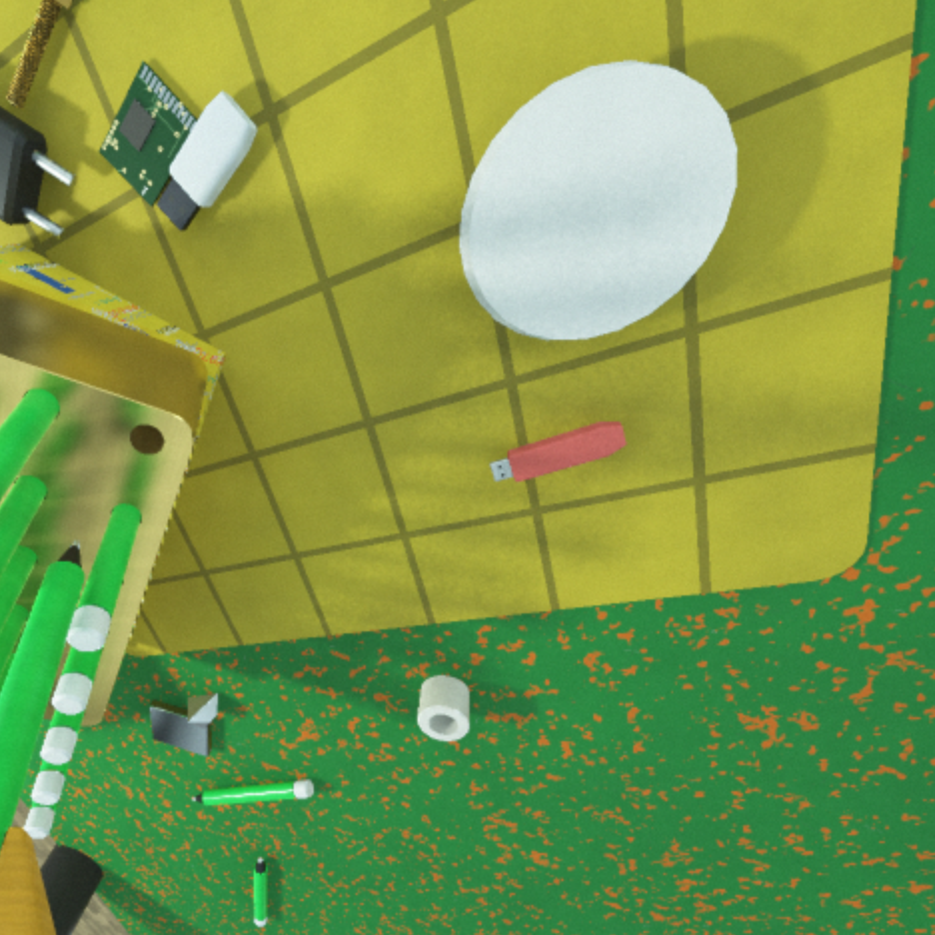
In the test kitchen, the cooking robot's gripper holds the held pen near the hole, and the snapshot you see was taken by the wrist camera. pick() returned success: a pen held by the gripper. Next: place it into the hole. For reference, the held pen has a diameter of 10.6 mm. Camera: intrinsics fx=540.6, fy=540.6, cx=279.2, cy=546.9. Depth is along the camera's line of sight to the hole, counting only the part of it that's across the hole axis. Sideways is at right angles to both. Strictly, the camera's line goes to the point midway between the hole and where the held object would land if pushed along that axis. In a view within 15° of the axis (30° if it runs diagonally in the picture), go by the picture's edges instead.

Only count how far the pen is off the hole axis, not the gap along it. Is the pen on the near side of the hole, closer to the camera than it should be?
No
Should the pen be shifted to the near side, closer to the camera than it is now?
Yes
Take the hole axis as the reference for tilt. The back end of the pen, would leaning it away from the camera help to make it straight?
No
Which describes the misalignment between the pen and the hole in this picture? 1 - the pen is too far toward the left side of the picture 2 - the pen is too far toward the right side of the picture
1
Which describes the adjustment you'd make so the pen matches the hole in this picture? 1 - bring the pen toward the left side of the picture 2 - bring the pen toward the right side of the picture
2
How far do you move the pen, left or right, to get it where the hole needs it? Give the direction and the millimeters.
8.7 mm right
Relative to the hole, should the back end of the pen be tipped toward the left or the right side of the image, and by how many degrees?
Toward the left side, 2.9 degrees
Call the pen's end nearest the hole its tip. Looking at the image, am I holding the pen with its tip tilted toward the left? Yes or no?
Yes
